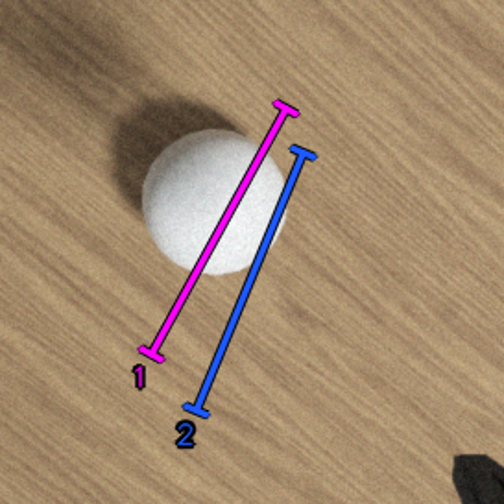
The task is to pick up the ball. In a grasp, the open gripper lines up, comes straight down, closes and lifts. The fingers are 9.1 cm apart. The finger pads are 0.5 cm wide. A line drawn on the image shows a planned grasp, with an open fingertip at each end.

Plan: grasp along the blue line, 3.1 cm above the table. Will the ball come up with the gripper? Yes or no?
No
